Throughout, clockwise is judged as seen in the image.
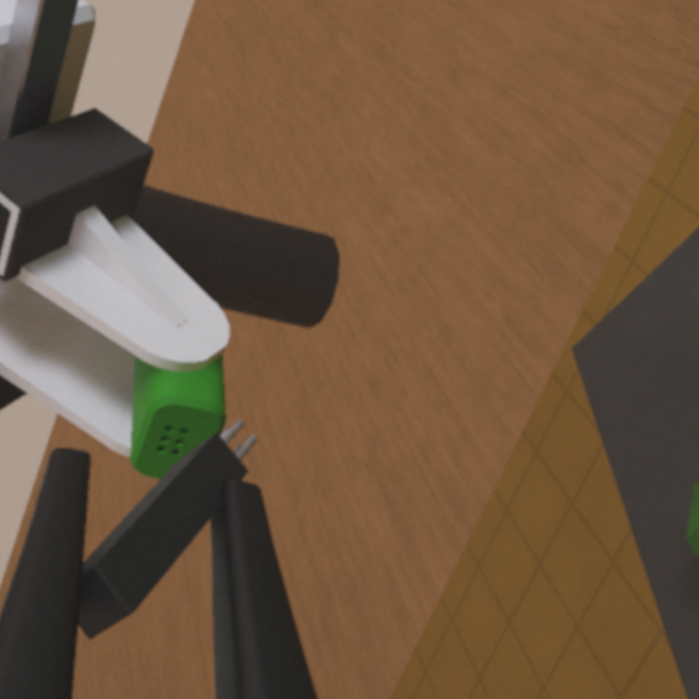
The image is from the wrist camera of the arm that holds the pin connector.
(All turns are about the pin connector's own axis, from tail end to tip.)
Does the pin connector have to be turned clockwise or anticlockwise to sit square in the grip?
anticlockwise
